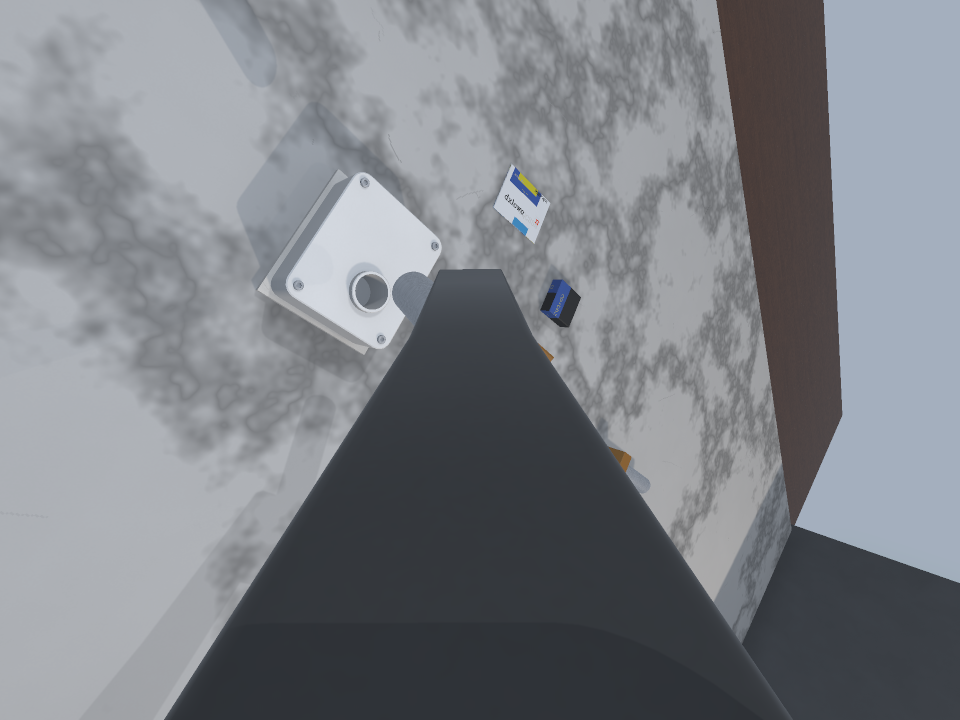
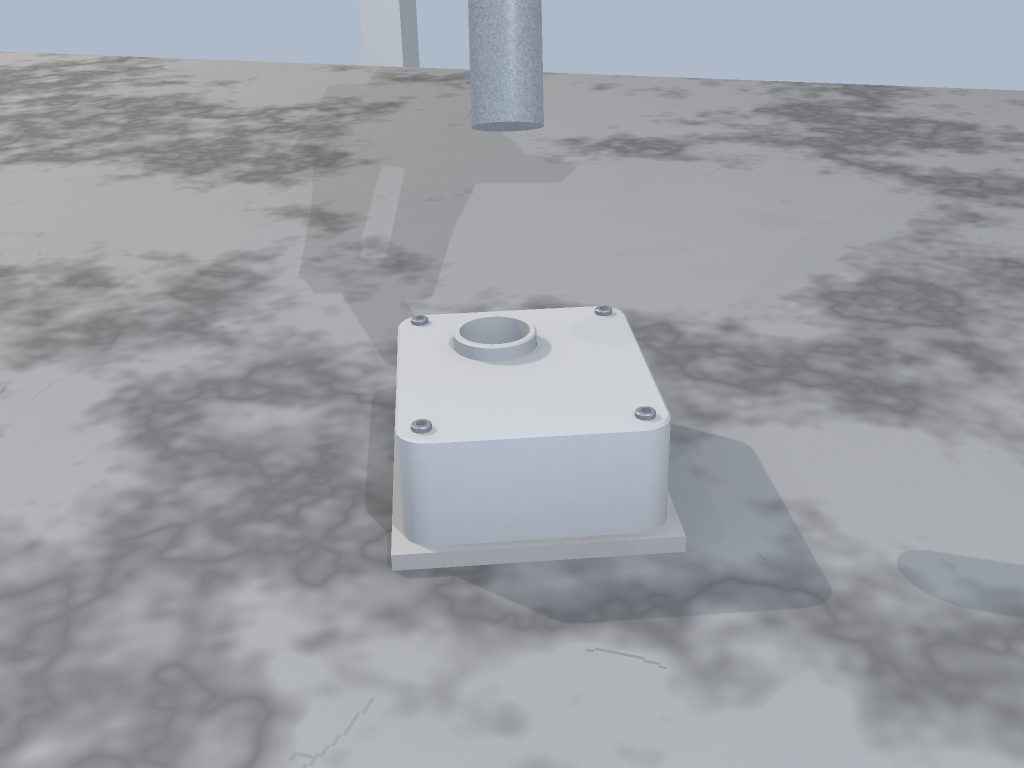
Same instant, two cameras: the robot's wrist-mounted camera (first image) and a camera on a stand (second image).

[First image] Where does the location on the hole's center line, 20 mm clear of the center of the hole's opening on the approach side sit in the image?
(391, 292)
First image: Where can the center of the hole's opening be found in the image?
(372, 291)
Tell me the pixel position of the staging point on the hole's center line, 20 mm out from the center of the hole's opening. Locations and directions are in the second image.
(492, 250)
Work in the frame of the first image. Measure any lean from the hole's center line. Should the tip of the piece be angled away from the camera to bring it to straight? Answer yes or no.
no
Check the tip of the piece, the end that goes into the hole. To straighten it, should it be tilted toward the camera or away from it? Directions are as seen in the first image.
Toward the camera
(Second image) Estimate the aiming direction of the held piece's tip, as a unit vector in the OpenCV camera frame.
[0.02, 1.00, 0.09]
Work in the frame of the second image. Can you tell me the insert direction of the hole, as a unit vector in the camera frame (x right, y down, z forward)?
[0.02, 0.90, 0.43]
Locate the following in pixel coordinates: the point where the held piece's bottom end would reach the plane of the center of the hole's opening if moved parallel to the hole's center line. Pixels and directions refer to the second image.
(512, 324)
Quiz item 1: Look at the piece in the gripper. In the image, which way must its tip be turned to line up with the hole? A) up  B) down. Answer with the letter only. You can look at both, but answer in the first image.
B
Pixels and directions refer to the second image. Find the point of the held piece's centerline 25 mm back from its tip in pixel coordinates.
(505, 11)
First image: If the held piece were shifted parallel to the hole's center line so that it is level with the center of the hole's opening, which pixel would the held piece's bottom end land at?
(361, 291)
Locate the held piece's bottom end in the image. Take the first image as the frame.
(412, 292)
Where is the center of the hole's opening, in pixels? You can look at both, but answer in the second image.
(494, 330)
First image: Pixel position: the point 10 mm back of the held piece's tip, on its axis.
(420, 299)
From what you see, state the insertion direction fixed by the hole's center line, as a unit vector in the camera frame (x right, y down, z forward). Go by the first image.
[-0.63, -0.12, 0.76]
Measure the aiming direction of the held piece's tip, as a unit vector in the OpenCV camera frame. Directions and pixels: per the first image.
[-0.42, -0.40, 0.81]
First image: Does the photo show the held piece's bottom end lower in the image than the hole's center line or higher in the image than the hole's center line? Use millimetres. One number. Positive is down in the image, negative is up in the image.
0.0
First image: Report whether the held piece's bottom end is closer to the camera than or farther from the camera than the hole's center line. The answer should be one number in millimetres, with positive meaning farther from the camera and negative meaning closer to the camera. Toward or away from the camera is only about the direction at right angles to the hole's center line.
-5.5
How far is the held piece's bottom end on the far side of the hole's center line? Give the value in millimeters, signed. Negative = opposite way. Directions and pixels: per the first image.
-5.5
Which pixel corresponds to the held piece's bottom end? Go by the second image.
(507, 126)
